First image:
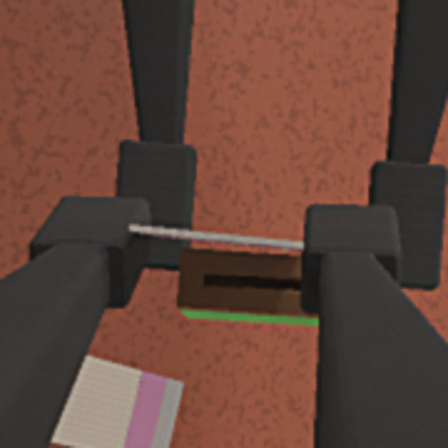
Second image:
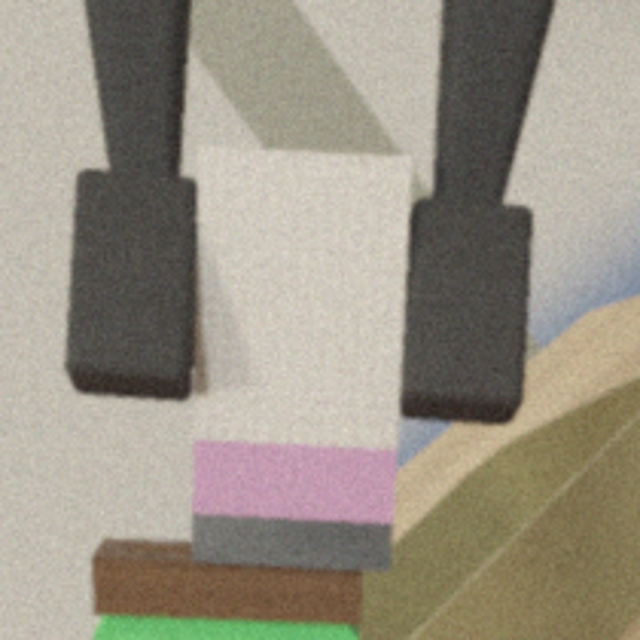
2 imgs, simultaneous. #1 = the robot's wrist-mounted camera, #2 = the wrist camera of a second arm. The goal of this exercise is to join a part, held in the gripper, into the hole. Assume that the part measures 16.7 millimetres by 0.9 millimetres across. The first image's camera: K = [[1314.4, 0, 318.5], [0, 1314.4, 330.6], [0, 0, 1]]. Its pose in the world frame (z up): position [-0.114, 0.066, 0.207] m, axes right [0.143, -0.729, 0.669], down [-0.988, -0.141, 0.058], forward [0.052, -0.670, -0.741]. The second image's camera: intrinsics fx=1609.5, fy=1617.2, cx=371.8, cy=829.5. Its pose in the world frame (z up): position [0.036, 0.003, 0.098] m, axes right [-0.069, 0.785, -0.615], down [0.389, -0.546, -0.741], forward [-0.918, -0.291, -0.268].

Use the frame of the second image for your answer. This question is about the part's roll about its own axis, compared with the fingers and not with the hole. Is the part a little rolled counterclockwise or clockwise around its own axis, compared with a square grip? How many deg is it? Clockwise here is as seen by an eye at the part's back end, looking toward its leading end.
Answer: clockwise, 3.8 deg

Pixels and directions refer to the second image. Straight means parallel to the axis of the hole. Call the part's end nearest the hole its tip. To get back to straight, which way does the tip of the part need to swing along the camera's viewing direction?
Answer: Away from the camera

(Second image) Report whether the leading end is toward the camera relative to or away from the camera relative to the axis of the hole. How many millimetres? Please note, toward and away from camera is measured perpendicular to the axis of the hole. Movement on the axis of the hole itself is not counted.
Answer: toward, 5.0 mm

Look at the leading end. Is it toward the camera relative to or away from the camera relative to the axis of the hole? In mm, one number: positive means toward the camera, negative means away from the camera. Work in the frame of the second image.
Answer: 5.0

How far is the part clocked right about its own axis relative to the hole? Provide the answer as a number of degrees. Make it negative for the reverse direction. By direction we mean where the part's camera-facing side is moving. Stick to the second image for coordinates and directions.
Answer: -1.9
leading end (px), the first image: (231, 240)
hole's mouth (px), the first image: (274, 283)
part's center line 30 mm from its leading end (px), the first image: (217, 236)
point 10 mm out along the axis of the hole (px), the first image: (274, 276)
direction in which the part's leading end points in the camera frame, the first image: [-0.02, -0.06, 1.00]
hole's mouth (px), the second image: (230, 552)
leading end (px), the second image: (291, 566)
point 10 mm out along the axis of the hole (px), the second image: (231, 435)
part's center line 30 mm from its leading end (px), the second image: (304, 182)
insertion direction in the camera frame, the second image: [-0.04, 0.92, 0.39]
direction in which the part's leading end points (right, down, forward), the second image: [-0.05, 0.95, 0.30]
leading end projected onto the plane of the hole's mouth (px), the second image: (291, 568)
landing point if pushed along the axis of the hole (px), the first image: (231, 240)

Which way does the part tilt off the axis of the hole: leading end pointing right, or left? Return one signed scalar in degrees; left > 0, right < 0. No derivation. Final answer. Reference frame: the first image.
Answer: -0.8
